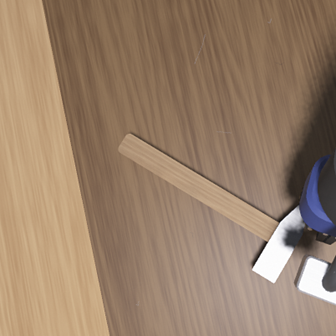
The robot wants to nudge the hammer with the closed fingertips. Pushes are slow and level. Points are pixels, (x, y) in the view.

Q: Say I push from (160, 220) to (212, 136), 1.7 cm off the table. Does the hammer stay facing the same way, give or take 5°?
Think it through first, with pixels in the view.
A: In the view, it goes mostly up.
The center of mass is at (272, 235).
The push's line passes left of the center of mass.
Pushing up, left of the center of mass, turns it clockwise.
Answer: No
